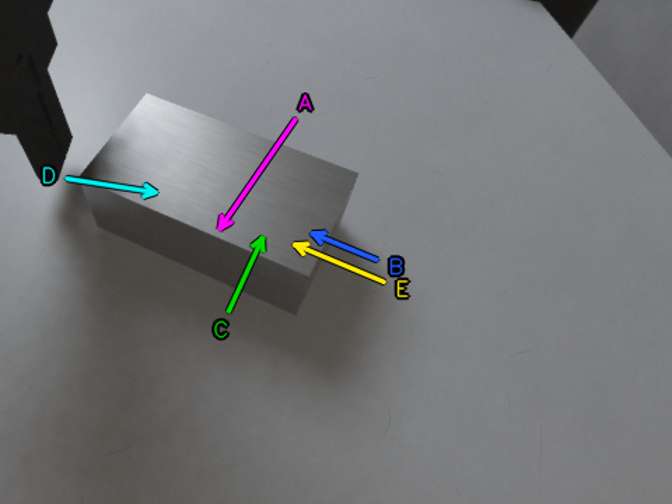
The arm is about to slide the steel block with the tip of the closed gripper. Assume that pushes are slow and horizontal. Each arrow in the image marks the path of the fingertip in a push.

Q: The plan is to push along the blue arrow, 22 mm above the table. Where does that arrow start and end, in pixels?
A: From (376, 259) to (312, 233)

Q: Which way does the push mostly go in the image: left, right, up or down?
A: left

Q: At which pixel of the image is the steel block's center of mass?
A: (219, 201)

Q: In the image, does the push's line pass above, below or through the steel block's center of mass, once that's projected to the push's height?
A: Through it

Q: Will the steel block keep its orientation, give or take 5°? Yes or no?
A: Yes
